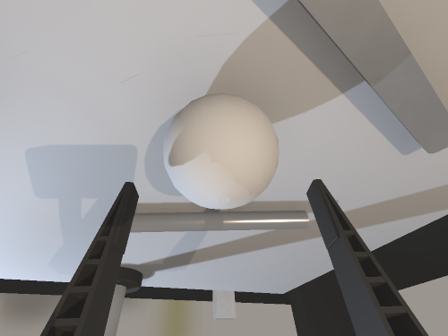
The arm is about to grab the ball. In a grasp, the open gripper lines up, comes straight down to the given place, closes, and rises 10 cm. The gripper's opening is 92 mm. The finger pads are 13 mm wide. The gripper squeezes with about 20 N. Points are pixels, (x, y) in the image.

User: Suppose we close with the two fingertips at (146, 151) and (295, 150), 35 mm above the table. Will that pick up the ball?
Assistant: Yes.
